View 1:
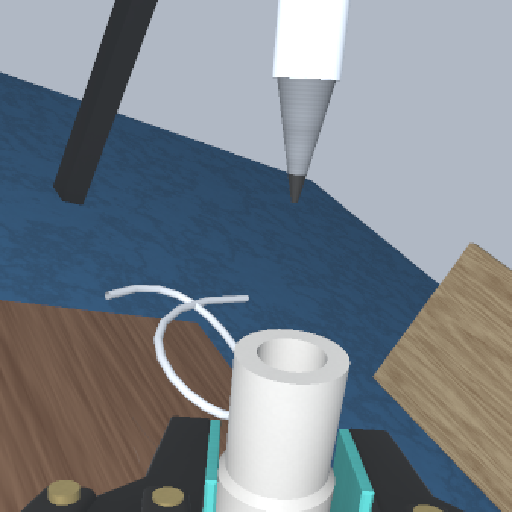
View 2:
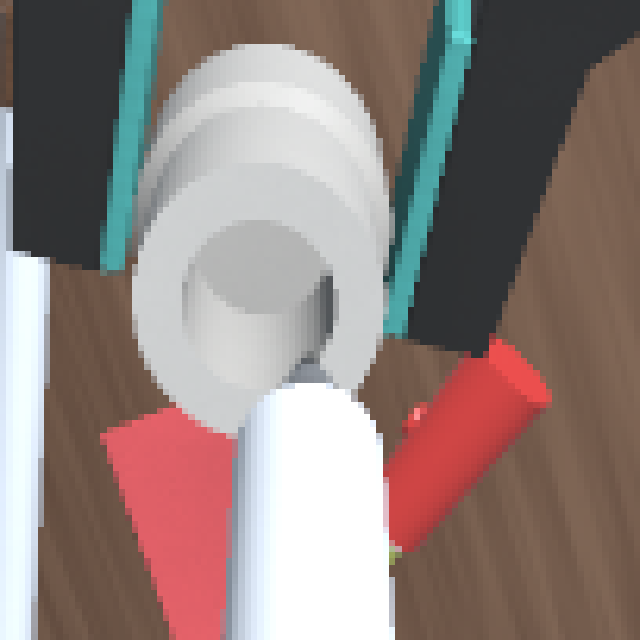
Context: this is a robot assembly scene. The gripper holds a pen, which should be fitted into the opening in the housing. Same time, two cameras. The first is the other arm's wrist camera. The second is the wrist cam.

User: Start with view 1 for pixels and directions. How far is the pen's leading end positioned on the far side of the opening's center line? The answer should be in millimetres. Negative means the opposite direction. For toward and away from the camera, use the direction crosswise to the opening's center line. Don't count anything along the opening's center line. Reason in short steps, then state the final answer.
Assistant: View 1: leading end at (294, 202), opening at (291, 354)
View 2: leading end at (308, 360), opening at (258, 306)
Let g be the gap along the axis, d the offset away from view 1's camera, and s the offset to the right in view 1
s ≈ -2.7 mm
In view 1 it looks 22.8 mm out along the axis: 0.88 g + 0.47 d + 0.01 s = 22.8
In view 2 it looks 3.1 mm out along the axis: 0.23 g + 0.94 d - 0.24 s = 3.1
Solving: g = 28.2 mm, d = -4.3 mm
Answer: -4.3
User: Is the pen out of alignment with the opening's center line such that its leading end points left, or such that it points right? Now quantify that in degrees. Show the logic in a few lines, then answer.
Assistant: Leading end at (294, 202)
20 mm back along its center line: (308, 54)
If it were straight, that would be at (312, 54)
The difference has a component of 3.7 px left
At about 7.4 px/mm, that's 3.7 / 7.4 = 0.5 mm
Its tail end leans asin(0.5 / 20) = 1° that way, so its leading end points right
Answer: 1° right
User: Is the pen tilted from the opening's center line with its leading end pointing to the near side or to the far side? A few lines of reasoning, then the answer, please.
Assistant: If it were straight, the pen would be seen about 76° from end-on
It's seen about 81° from end-on
Its tail end leans 81 - 76 = 5° to the far side, so its leading end points to the near side
Answer: near side
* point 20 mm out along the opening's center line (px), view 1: (306, 246)
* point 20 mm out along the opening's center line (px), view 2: (255, 375)
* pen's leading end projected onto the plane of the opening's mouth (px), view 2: (306, 264)
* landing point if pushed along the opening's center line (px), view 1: (275, 363)
